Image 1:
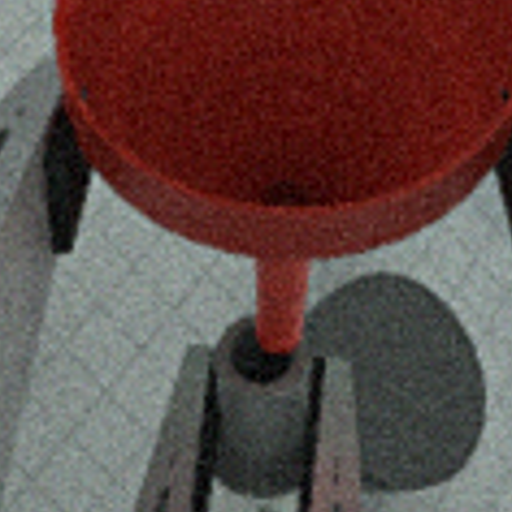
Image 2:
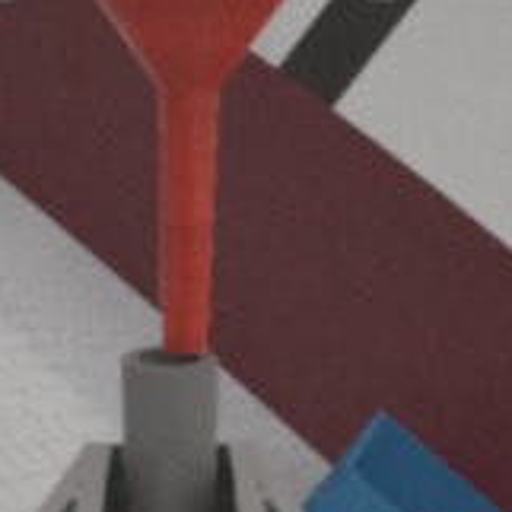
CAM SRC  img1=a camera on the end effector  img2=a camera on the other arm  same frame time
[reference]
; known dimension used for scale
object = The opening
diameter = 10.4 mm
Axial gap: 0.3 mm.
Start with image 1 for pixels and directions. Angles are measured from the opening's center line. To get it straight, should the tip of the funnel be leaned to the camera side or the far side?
Lean it 2° to the far side.
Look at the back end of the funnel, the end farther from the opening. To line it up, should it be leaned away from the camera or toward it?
Toward it
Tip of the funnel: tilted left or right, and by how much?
Left by 2°
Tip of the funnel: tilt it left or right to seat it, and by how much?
Right by 2°
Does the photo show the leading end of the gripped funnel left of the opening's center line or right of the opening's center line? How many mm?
2.9 mm right
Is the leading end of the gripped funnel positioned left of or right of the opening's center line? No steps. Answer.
Right
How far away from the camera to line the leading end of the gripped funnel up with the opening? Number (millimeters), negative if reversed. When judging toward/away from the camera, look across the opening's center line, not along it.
-3.5
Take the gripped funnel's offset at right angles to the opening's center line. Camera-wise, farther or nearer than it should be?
Farther
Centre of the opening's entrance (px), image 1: [261, 355]
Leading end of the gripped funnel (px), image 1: [279, 333]
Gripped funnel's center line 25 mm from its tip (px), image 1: [282, 259]
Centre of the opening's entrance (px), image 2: [169, 356]
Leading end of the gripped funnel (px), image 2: [183, 348]
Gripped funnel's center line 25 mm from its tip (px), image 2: [186, 192]
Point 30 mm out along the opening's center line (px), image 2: [167, 166]
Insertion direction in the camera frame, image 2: [0.01, 0.92, 0.40]
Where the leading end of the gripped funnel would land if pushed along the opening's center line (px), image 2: [183, 350]
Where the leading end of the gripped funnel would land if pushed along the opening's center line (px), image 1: [279, 334]
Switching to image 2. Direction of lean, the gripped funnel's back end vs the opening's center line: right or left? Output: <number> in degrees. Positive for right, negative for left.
1
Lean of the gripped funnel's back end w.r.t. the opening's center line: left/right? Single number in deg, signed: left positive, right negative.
-1
